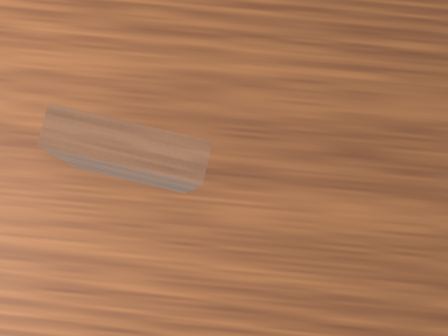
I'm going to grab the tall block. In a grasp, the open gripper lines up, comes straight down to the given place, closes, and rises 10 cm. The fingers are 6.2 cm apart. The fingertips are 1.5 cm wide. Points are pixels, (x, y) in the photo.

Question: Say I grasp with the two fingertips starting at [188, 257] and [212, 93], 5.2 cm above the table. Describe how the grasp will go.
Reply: It's held firmly, and lifts cleanly.
